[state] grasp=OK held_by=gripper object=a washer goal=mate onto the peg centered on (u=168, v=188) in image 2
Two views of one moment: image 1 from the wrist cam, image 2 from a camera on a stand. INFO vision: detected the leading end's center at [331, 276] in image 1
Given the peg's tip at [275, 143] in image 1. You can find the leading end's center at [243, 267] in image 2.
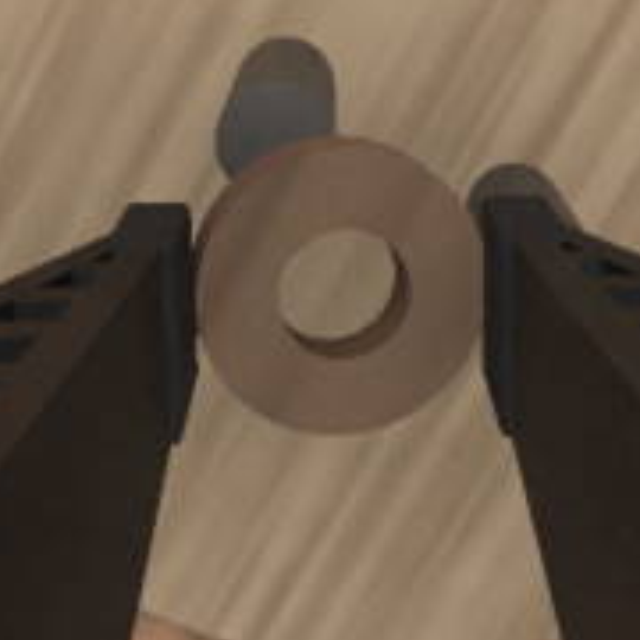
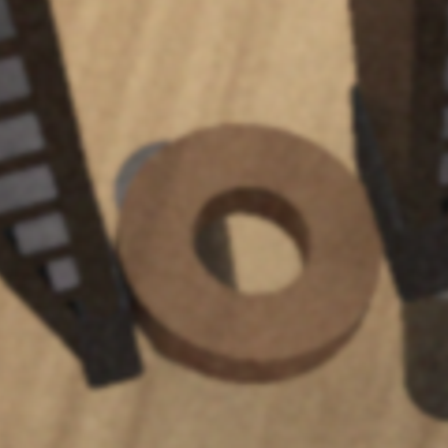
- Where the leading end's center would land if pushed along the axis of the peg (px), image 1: [331, 268]

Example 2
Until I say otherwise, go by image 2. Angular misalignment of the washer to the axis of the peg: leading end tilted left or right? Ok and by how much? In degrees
11° left

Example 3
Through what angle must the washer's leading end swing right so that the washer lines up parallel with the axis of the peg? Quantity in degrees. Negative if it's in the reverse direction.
11
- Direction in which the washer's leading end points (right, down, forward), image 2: [-0.21, 0.40, 0.89]
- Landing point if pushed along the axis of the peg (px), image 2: [245, 278]
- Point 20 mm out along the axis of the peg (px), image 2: [147, 82]

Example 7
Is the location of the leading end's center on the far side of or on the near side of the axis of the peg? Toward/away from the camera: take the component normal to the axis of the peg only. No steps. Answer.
Near side
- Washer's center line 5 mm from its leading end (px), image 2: [251, 240]
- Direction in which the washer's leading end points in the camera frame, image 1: [-0.21, -0.27, 0.94]
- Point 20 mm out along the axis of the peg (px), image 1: [265, 200]
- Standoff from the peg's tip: 2 mm

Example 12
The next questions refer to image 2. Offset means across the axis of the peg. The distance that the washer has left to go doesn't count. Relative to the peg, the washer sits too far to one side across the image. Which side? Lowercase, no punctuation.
right

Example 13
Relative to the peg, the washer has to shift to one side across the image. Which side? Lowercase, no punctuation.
left
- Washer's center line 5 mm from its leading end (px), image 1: [344, 294]
